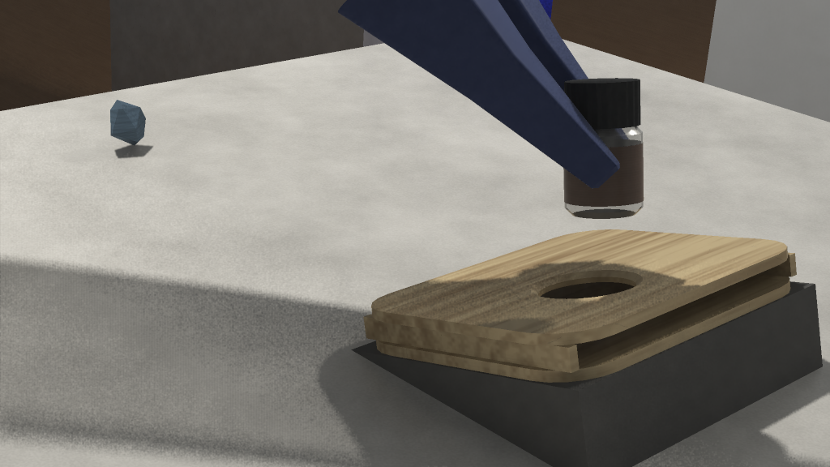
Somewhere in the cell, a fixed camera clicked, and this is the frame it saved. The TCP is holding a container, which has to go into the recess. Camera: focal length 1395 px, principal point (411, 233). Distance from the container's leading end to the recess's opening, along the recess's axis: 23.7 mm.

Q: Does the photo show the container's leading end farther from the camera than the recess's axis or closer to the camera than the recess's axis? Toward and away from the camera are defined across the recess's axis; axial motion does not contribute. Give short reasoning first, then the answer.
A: Leading end at (604, 213), recess at (586, 284)
Gap along the axis ≈ 23.7 mm
Pushed straight in, it lands at (612, 298)
Its miss has a component of 16.6 px closer to the camera
Scale that way ≈ 0.86 px/mm
Offset = 16.6 / 0.86 = 19.3 mm
Answer: Closer
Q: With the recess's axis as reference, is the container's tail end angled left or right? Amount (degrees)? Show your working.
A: Leading end at (604, 213)
30 mm back along its center line: (602, 103)
If it were straight, that would be at (592, 104)
The difference has a component of 10.0 px right
At about 3.77 px/mm, that's 10.0 / 3.77 = 2.7 mm
Its tail end leans asin(2.7 / 30) = 5° that way, so its leading end points left
Answer: 5° right
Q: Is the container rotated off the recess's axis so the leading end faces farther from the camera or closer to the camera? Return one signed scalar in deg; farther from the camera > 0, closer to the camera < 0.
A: -2
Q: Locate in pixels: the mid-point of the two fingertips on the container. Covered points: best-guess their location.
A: (616, 169)
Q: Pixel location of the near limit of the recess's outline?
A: (587, 296)
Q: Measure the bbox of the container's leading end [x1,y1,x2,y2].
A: [572, 208, 636, 218]
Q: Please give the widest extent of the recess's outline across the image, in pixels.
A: 98
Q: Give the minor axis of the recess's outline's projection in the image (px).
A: 23
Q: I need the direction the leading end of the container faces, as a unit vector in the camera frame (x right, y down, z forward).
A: [0.04, 0.99, 0.17]
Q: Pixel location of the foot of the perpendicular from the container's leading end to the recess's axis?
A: (577, 203)
